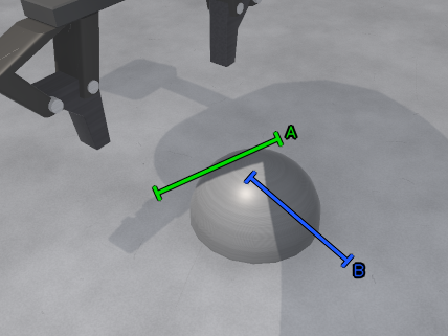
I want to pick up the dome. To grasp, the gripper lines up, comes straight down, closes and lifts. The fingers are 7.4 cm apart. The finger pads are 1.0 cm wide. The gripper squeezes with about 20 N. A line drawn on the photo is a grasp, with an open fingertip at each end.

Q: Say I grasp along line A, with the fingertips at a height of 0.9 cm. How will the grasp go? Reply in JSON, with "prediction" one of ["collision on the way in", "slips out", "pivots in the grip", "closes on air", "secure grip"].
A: {"prediction": "slips out"}
